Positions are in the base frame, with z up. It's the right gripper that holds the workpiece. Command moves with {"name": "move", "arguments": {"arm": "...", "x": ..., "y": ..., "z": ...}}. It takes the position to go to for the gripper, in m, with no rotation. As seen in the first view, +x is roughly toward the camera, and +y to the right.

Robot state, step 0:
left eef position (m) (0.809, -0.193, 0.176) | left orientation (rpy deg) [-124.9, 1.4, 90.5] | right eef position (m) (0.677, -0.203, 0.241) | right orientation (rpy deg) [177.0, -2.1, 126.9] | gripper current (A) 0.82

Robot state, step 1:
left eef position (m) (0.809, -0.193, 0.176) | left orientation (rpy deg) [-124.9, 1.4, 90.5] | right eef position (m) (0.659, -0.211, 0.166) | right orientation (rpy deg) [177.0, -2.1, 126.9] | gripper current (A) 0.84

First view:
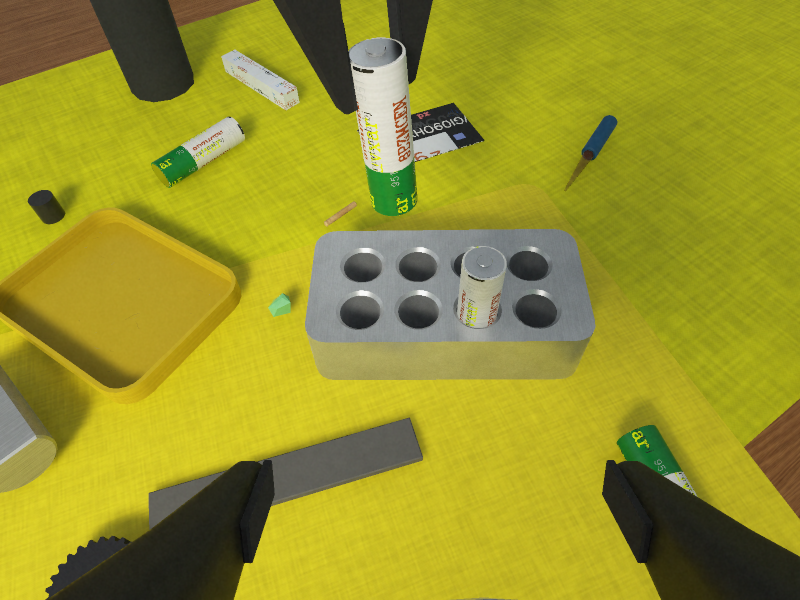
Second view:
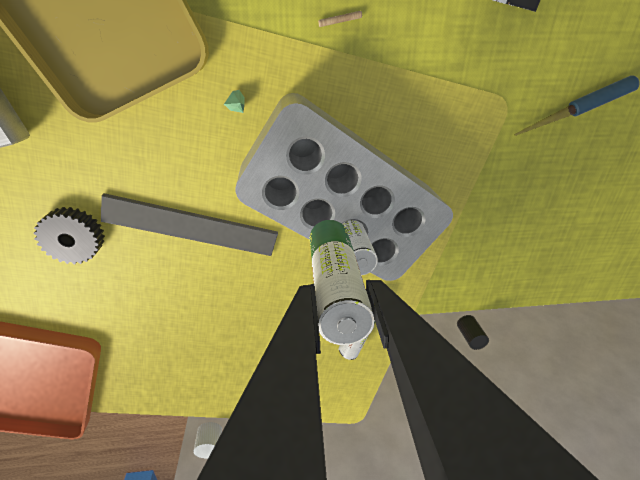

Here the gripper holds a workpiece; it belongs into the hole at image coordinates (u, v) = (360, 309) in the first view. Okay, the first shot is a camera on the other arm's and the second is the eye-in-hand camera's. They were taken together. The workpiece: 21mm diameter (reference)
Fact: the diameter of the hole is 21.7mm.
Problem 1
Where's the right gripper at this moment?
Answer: (0.659, -0.211, 0.166)
